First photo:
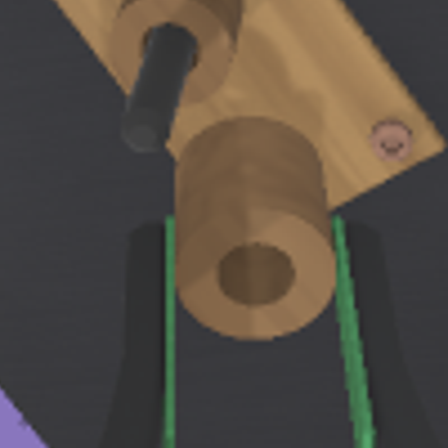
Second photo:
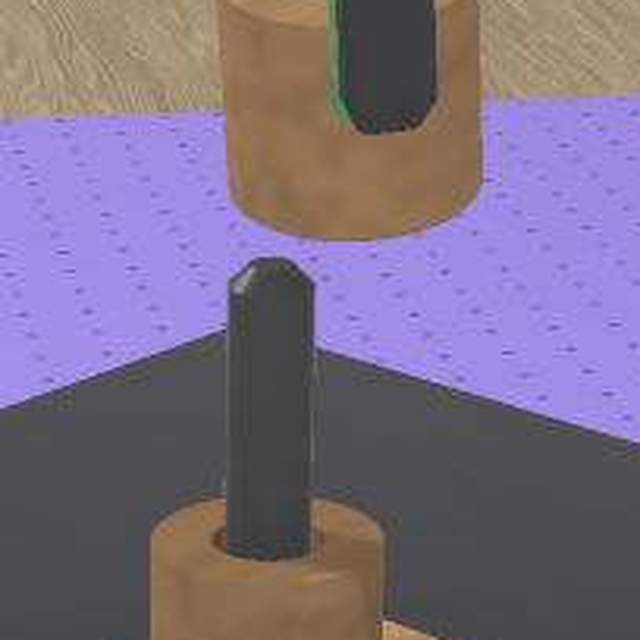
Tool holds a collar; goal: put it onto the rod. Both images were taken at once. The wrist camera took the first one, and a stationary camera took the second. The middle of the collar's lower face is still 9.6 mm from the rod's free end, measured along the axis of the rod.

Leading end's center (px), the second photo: [355, 184]
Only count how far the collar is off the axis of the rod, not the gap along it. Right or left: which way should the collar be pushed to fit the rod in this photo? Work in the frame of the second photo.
It should be pushed to the left.
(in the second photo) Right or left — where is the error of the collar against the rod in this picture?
Right
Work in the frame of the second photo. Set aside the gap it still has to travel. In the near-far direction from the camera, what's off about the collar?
It's too near the camera.
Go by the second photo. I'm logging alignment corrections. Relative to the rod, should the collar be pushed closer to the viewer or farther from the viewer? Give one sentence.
It should be pushed farther from the viewer.
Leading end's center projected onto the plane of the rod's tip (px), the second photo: [352, 325]
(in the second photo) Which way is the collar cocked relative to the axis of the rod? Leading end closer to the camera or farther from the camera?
Farther
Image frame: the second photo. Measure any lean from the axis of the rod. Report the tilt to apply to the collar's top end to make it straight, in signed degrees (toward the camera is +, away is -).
-10°
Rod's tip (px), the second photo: [271, 263]
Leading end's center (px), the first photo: [249, 176]
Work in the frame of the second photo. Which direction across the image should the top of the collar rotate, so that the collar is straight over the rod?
Right
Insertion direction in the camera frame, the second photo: [-0.04, 0.96, 0.27]
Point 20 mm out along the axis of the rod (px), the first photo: [109, 242]
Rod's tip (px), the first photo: [142, 137]
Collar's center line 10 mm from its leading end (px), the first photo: [253, 241]
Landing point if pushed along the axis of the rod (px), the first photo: [257, 128]
